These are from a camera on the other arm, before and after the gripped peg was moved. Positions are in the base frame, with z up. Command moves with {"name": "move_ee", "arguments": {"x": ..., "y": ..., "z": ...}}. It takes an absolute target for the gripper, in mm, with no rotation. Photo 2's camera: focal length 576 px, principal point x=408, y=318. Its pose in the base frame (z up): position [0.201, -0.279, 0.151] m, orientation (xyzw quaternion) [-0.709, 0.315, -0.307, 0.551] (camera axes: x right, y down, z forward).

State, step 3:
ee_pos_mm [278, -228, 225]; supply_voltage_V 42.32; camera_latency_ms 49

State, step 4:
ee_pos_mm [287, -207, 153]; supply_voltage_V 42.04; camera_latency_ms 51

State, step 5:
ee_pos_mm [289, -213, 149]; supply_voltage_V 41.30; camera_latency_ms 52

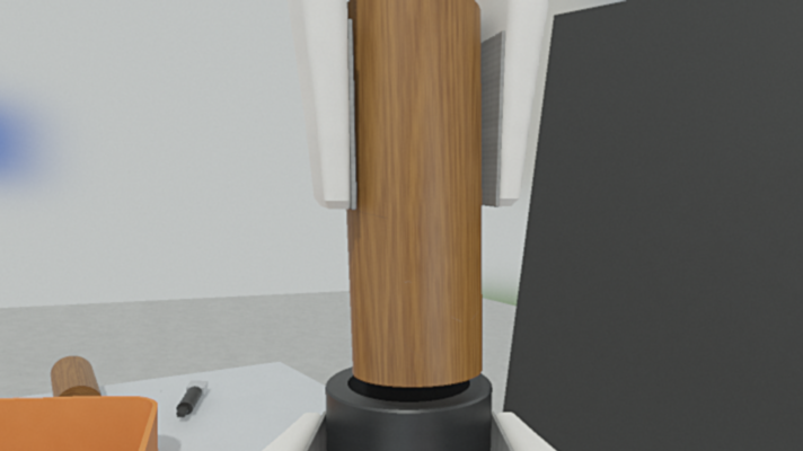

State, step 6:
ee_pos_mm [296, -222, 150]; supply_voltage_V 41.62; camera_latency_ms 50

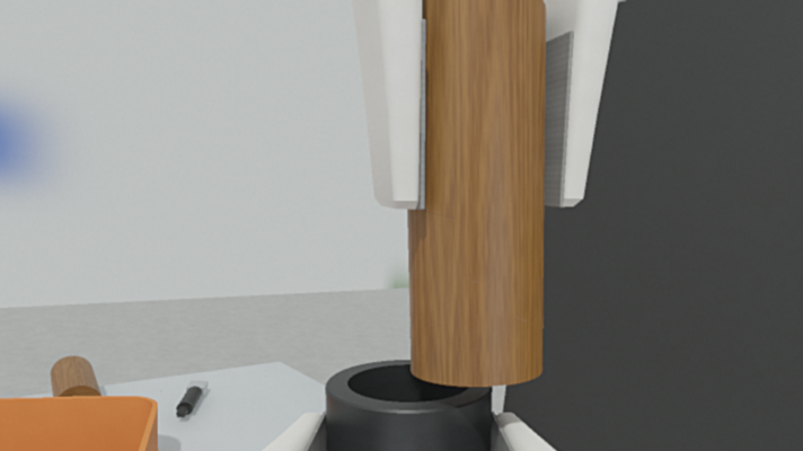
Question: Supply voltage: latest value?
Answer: 41.62 V
